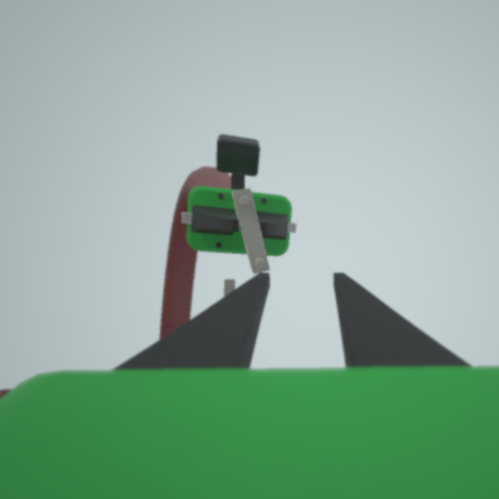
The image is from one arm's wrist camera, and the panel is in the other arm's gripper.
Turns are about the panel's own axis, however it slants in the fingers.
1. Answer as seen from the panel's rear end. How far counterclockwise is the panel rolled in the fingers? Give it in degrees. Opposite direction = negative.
-17
